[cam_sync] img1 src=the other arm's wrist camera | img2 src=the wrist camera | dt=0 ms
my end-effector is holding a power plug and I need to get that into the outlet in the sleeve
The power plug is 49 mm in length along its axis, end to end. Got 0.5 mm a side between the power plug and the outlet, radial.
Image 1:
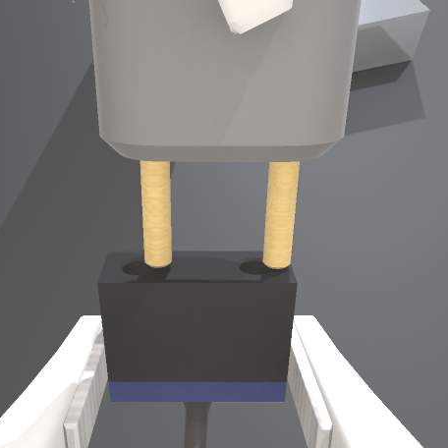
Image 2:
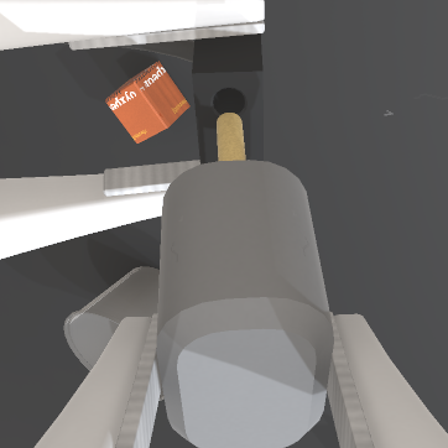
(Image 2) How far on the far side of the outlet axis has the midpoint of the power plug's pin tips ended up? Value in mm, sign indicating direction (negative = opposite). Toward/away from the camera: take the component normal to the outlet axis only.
3.2

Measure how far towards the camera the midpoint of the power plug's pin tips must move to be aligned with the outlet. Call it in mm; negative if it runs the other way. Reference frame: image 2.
3.2

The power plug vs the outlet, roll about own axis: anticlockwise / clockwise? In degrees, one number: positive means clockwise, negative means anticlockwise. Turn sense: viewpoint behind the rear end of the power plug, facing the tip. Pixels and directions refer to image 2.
1

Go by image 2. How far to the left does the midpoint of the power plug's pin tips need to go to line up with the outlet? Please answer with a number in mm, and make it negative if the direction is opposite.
-0.2

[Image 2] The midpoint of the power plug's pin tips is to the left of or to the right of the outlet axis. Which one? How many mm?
0.2 mm left
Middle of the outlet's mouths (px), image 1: [197, 266]
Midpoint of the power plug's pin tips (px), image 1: [217, 264]
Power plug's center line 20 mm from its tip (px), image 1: [220, 136]
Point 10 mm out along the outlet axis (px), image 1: [197, 207]
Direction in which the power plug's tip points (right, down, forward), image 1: [0.01, 0.89, 0.46]
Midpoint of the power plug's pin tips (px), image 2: [230, 166]
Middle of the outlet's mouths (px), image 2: [231, 150]
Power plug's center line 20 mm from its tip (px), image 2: [235, 242]
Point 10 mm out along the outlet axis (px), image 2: [231, 185]
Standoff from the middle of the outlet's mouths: 0.5 mm
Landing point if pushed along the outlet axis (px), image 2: [230, 165]
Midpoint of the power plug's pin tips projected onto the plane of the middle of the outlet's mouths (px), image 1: [217, 266]
